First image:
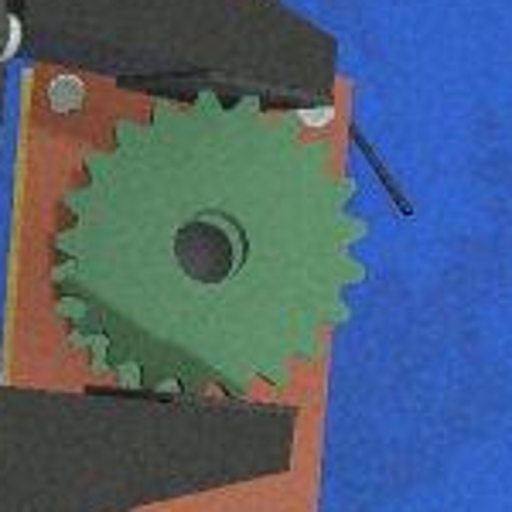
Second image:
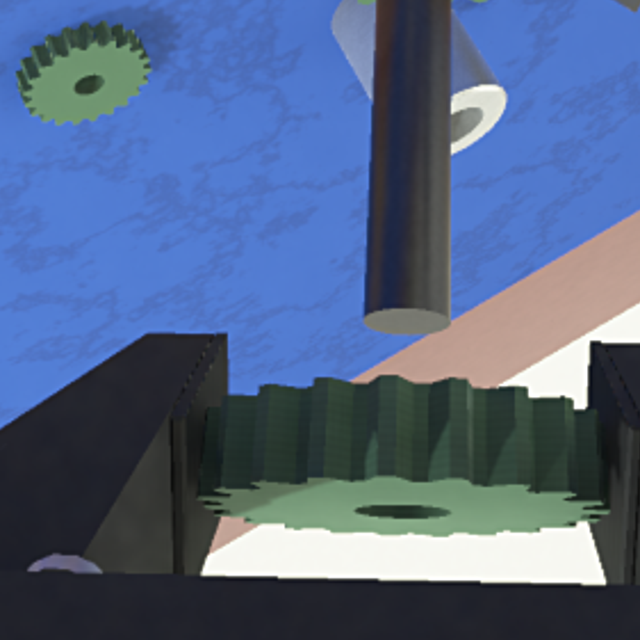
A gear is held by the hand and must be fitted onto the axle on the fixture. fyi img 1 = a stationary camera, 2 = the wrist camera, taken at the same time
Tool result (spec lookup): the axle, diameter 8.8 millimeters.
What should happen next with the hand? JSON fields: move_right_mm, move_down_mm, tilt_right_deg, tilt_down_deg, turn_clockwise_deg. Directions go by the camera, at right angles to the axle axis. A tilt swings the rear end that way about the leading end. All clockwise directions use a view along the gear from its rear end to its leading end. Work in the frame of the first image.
{"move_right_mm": 0.0, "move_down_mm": 0.0, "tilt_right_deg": 0, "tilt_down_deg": 0, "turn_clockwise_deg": 0}
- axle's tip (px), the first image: [199, 255]
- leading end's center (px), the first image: [206, 250]
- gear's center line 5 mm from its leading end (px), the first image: [209, 247]
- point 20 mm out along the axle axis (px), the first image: [212, 245]
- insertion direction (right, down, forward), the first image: [0.05, -0.05, 1.00]
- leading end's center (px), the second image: [404, 426]
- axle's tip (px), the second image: [406, 322]
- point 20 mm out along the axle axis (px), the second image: [402, 535]
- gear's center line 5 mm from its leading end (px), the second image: [403, 480]
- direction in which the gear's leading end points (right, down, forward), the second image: [0.02, -0.90, 0.44]
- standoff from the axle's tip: 10 mm
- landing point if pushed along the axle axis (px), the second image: [406, 322]
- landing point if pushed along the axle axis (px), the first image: [199, 255]
